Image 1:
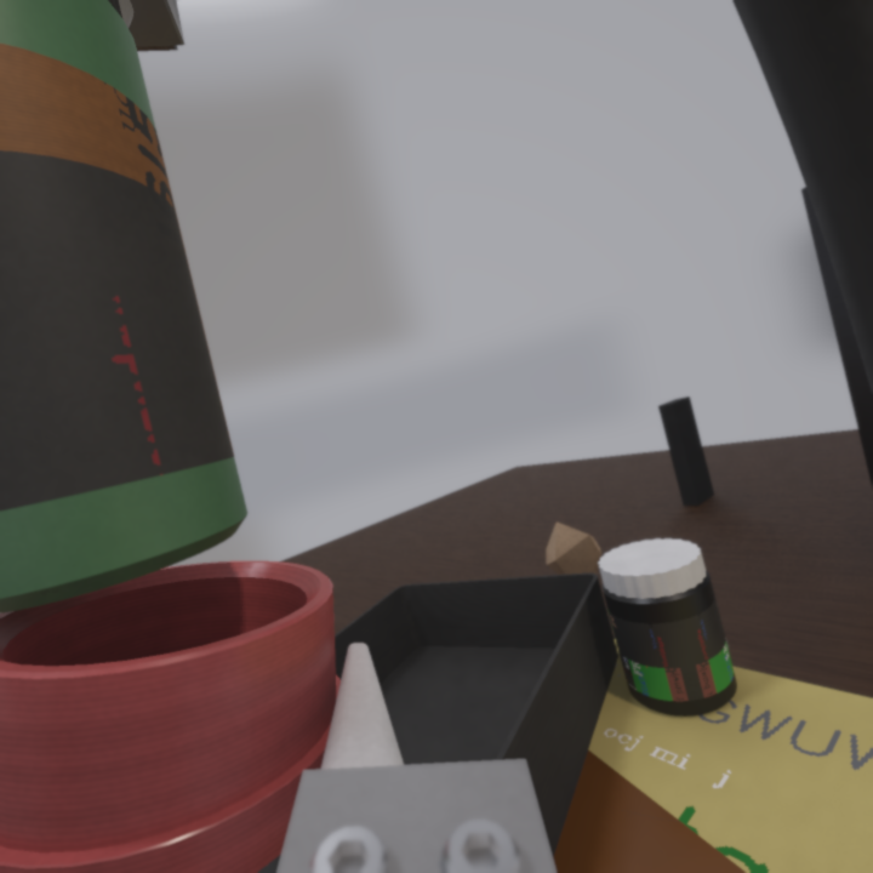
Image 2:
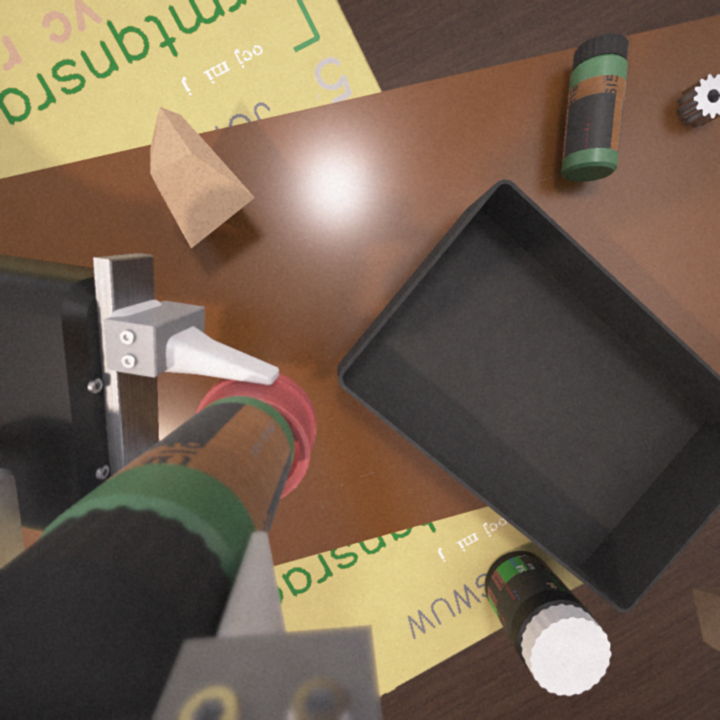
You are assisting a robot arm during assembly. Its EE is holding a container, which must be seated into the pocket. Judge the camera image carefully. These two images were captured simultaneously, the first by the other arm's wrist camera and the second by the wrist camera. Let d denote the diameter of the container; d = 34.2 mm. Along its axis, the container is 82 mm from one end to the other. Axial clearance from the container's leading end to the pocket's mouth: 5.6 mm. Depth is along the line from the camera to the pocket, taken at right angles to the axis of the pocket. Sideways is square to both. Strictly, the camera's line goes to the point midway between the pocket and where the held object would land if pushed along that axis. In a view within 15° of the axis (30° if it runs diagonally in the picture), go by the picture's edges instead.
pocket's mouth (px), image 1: (173, 599)
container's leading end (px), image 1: (118, 562)
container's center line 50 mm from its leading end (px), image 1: (20, 185)
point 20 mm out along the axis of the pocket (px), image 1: (168, 452)
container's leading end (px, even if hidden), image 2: (242, 446)
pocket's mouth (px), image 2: (247, 454)
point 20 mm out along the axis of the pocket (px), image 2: (234, 491)
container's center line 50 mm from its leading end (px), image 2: (180, 532)
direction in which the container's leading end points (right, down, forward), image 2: [-0.03, -0.14, 0.99]
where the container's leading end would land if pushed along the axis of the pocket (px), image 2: (245, 437)
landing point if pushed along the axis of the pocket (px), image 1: (119, 603)
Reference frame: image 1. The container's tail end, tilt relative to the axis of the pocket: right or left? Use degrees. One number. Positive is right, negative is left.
-11
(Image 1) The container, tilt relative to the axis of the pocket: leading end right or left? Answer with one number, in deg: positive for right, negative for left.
11
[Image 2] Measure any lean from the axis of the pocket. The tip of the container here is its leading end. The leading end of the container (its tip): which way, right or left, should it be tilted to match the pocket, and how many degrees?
Left, 6°
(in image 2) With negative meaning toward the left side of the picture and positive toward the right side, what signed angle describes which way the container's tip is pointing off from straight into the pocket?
+6°
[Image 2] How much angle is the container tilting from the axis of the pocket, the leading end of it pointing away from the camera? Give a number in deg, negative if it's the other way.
9
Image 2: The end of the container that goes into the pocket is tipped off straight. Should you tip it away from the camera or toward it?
toward
